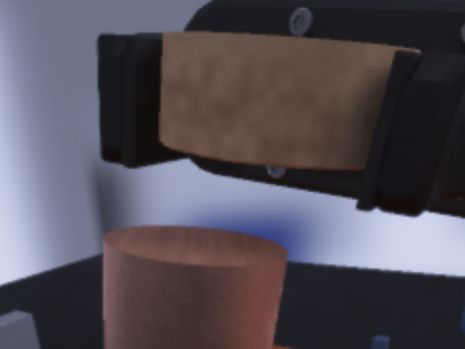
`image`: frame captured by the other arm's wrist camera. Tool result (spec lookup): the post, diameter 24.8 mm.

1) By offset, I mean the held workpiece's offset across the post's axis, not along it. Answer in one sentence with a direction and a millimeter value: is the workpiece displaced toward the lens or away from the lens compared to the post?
It is displaced 18 mm away from the lens.

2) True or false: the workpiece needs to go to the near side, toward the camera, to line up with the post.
True

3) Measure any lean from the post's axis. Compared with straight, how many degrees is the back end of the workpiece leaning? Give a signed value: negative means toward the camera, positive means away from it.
-5°

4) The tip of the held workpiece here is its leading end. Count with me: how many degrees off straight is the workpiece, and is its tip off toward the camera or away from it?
5 degrees, away from the camera.

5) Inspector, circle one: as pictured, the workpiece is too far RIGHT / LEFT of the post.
Right

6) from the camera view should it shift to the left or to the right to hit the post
to the left
